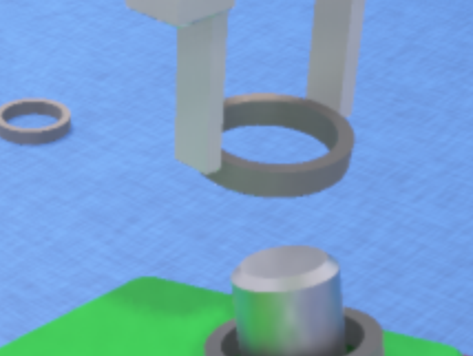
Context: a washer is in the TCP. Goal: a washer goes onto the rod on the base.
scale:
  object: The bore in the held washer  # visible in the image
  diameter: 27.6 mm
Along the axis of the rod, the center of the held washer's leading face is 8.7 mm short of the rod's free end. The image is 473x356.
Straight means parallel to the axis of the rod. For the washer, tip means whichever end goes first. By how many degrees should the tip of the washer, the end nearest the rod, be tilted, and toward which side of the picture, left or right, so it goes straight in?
13° to the right
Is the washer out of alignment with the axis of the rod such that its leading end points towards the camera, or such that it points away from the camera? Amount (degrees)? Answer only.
away, 14°
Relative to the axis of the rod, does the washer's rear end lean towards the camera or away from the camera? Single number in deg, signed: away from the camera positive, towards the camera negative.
-14
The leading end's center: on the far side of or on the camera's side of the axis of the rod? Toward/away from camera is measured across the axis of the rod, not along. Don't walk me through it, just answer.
far side
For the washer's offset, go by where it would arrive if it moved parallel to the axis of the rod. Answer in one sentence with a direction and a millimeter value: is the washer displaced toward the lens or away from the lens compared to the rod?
It is displaced 41 mm away from the lens.
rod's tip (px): (283, 261)
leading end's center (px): (268, 156)
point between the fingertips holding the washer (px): (263, 138)
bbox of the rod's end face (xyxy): [239, 245, 327, 278]
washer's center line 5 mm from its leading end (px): (271, 136)
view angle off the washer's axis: 60°
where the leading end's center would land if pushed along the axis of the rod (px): (271, 193)
